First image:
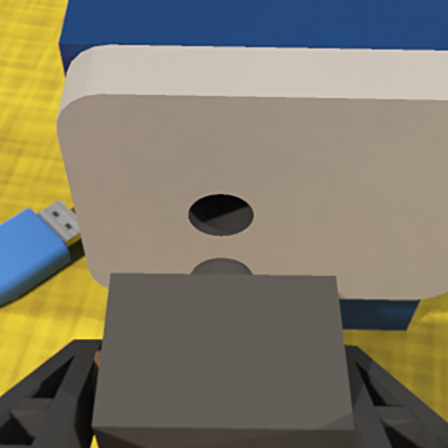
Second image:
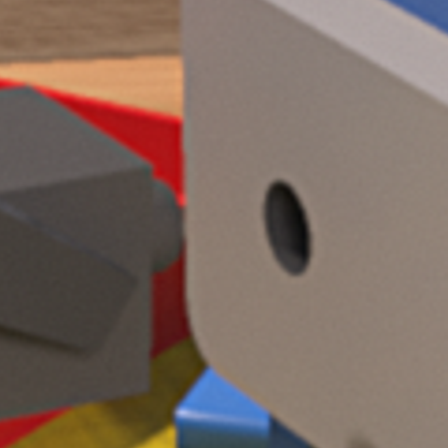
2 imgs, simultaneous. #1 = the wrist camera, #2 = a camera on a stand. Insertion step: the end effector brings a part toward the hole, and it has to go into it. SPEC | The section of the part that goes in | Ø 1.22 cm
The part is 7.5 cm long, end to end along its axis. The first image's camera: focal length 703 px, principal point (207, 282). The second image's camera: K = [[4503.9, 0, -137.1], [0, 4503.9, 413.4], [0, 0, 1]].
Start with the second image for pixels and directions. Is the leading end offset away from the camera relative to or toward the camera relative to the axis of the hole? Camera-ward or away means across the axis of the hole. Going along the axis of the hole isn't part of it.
Toward
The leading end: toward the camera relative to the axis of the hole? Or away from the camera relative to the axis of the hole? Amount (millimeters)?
Toward, 2.2 mm
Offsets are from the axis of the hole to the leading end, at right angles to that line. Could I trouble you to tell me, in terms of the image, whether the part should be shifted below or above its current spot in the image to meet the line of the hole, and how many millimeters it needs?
Below, 4.2 mm
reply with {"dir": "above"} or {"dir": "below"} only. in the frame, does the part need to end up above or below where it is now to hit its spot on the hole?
{"dir": "below"}
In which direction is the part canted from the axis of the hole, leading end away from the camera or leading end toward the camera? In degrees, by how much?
Away, 1.5°
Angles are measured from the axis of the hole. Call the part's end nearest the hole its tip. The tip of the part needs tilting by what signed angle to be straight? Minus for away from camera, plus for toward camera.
+1.5°
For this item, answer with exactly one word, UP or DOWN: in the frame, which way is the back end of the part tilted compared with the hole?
UP
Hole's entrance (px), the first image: (220, 215)
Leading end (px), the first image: (221, 276)
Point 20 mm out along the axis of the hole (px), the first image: (219, 304)
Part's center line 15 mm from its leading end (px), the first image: (221, 352)
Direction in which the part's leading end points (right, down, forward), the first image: [0.01, -0.80, 0.60]
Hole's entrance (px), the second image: (287, 228)
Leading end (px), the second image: (164, 221)
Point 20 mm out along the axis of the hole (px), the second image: (146, 260)
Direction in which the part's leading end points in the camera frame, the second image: [0.91, -0.18, 0.38]
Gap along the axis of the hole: 17.4 mm
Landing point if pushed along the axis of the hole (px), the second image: (288, 194)
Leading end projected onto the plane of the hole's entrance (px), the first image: (222, 199)
